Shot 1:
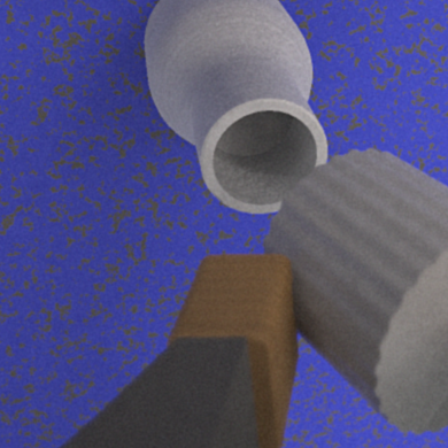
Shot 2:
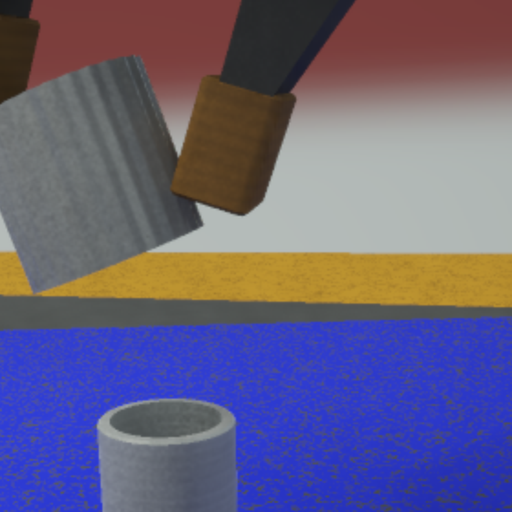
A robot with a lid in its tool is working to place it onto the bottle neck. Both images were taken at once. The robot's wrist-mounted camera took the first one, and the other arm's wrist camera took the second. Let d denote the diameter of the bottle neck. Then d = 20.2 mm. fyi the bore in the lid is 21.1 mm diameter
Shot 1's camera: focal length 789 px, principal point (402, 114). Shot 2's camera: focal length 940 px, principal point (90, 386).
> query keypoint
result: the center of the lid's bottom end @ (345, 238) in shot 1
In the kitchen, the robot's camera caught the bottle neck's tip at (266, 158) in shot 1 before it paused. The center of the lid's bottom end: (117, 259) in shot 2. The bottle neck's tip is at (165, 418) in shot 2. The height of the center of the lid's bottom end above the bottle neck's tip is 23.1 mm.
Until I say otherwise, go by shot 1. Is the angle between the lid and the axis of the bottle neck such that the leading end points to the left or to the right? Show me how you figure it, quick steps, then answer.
Leading end at (345, 238)
20 mm back along its center line: (441, 312)
If it were straight, that would be at (390, 328)
The difference has a component of 54.3 px to the right
At about 8.58 px/mm, that's 54.3 / 8.58 = 6.3 mm
Its back end leans asin(6.3 / 20) = 18° that way, so its leading end points to the left
So: Left
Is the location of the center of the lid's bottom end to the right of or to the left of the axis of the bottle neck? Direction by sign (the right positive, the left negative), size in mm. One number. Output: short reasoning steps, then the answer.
Leading end at (345, 238), bottle neck at (266, 158)
Gap along the axis ≈ 23.1 mm
Pushed straight on, it lands at (309, 165)
Its miss has a component of 36.4 px to the right
Scale that way ≈ 6.31 px/mm
Offset = 36.4 / 6.31 = 5.8 mm
So: 5.8
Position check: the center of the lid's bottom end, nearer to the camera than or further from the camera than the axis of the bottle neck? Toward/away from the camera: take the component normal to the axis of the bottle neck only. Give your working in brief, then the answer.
Shot 1: leading end at (345, 238), bottle neck at (266, 158)
Shot 2: leading end at (117, 259), bottle neck at (165, 418)
Let g be the gap along the axis, d the offset away from shot 1's camera, and s the offset to the right in shot 1
s ≈ 5.8 mm
In shot 1 it looks 14.2 mm out along the axis: 0.46 g + 0.89 d - 0.04 s = 14.2
In shot 2 it looks 23.2 mm out along the axis: 0.95 g + 0.32 d - 0.02 s = 23.2
Solving: g = 23.1 mm, d = 4.3 mm
So: Further
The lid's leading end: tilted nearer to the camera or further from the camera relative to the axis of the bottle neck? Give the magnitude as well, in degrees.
7 degrees nearer
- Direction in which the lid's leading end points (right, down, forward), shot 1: [-0.62, -0.32, 0.72]
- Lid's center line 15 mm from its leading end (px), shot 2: (79, 160)
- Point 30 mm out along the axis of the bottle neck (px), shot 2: (157, 212)
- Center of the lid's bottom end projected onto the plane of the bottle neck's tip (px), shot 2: (125, 411)
